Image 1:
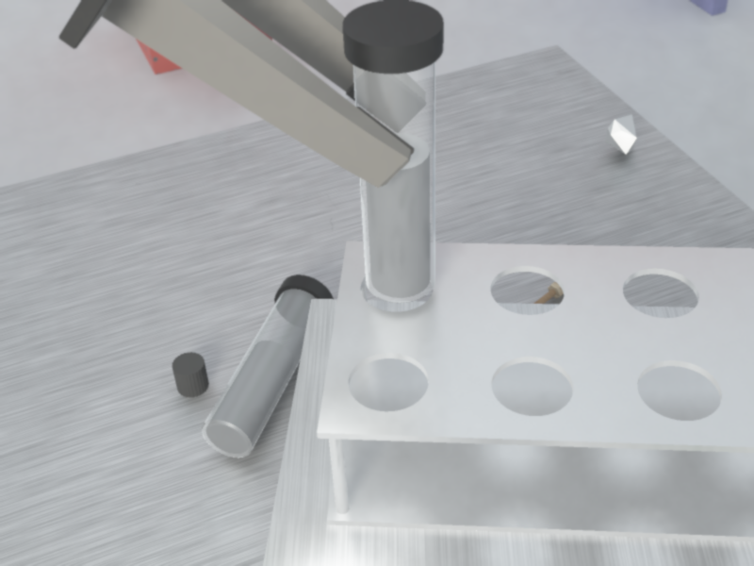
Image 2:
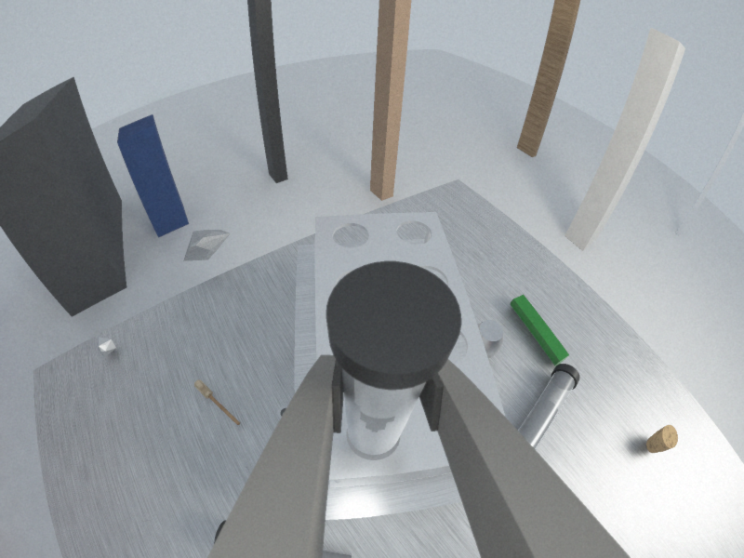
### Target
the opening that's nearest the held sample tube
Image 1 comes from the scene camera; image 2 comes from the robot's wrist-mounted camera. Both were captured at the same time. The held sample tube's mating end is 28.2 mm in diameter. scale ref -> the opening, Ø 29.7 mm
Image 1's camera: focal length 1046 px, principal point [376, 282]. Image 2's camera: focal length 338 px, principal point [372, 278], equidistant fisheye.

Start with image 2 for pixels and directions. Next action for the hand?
Move the held sample tube 1.6 mm down in the image. Then slide it straight in.
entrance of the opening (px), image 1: [397, 287]
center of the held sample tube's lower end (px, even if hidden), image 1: [400, 281]
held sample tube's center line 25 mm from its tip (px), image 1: [399, 233]
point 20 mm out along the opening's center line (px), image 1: [395, 248]
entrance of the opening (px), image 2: [373, 434]
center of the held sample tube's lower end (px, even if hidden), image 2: [373, 430]
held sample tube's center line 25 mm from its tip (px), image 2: [376, 417]
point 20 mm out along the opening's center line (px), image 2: [375, 425]
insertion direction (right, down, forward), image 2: [-0.04, 0.64, 0.76]
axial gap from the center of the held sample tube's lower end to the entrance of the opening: 3.1 mm
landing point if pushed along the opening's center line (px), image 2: [373, 431]
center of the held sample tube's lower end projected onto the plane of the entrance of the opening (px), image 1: [400, 287]

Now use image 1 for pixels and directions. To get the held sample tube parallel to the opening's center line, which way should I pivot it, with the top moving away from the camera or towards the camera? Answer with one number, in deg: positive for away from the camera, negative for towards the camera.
0

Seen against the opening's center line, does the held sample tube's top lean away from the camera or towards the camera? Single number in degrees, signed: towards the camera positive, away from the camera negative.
0
